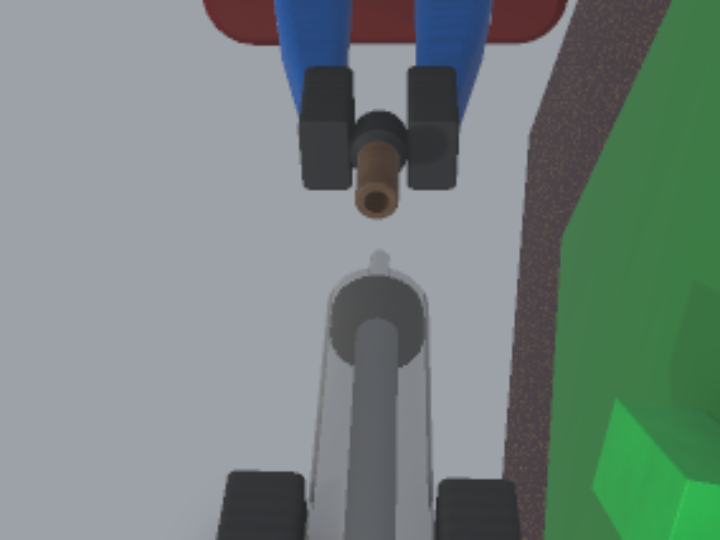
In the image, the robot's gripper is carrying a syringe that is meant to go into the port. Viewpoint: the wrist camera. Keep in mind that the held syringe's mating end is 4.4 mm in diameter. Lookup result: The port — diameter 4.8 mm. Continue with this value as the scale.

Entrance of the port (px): (376, 202)
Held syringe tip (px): (379, 258)
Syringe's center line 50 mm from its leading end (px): (373, 448)
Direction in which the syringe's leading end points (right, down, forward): [0.02, -0.72, 0.69]
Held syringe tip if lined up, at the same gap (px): (374, 244)
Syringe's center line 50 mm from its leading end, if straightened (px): (371, 468)

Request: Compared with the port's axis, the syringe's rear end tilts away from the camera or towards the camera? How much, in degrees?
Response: Towards, 5°

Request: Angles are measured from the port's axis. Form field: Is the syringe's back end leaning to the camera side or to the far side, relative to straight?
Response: The back end leans 5° to the camera side.

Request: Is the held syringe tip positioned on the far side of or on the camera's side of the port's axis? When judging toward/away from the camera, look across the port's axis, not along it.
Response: Far side
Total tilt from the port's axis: 5°
